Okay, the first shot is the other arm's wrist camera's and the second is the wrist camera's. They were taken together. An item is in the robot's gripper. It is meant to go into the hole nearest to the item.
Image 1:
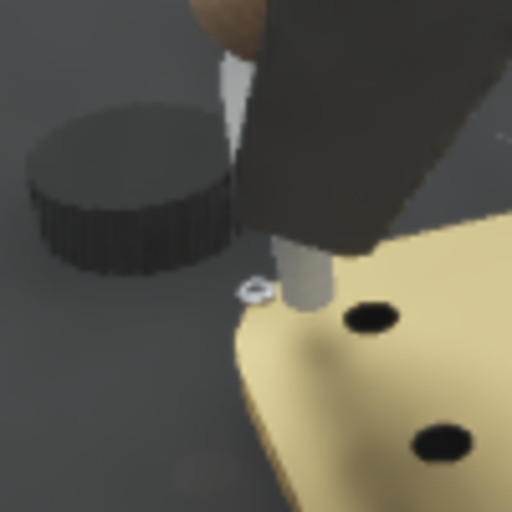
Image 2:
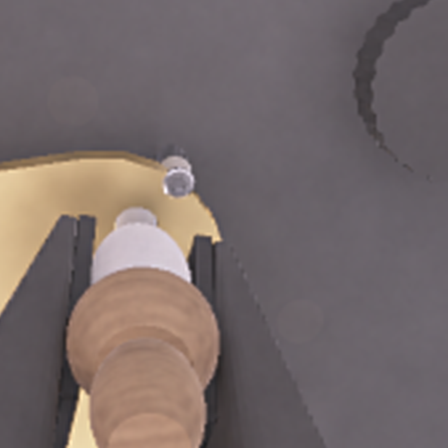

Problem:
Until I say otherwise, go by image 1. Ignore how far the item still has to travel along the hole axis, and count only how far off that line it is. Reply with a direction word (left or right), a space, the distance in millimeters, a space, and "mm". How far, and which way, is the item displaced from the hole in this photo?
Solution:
left 7.0 mm

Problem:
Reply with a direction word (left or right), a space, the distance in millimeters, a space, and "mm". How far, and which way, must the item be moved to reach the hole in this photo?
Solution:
right 7.0 mm

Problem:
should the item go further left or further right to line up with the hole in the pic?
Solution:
further right
